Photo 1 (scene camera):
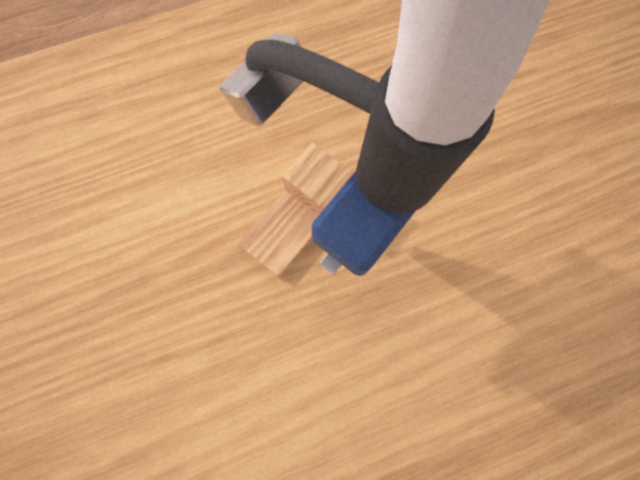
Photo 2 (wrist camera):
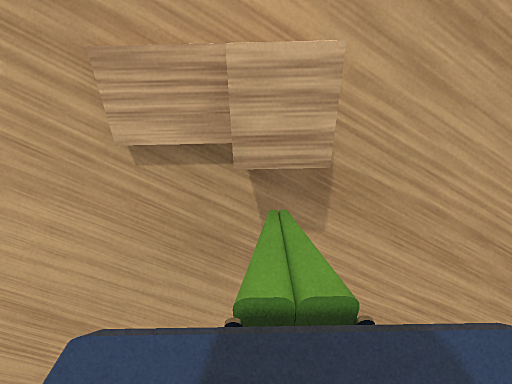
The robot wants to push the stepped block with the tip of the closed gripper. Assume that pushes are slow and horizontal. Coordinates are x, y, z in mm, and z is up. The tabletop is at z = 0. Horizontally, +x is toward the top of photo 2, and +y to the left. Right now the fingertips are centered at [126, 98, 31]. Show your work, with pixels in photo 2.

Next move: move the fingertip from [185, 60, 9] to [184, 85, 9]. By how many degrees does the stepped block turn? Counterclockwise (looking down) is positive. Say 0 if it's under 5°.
Center of mass: [245, 99]
Path: [358, 92] to [305, 93]
Looking along the push, its line passes 1 mm right of the center of mass.
That leaves almost no lever to turn it.
Answer: 0
